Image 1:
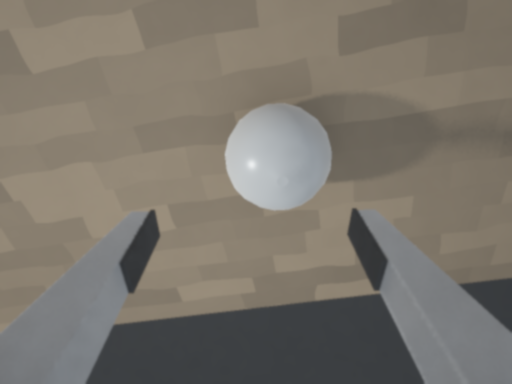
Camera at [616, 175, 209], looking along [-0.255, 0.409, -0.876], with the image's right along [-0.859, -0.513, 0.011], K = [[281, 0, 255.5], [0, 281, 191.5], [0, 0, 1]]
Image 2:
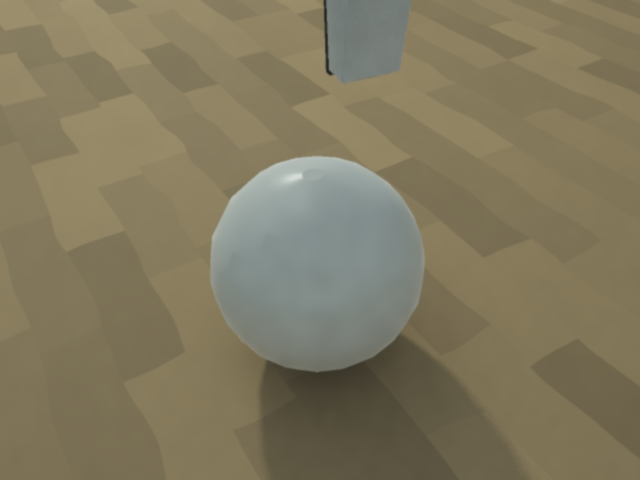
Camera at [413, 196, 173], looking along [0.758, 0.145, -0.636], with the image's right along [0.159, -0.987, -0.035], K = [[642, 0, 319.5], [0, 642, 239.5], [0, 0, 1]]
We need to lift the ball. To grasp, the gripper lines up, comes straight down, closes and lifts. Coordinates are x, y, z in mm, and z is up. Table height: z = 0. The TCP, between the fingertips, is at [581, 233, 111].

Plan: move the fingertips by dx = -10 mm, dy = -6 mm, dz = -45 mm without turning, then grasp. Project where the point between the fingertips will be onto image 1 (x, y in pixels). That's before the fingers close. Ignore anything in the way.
[274, 175]

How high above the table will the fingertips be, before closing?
66 mm

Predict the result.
It slips out of the fingers as they lift.

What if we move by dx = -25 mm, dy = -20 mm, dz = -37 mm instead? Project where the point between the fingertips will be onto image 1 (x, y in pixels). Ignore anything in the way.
[313, 175]

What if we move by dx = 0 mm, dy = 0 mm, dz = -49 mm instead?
[253, 172]
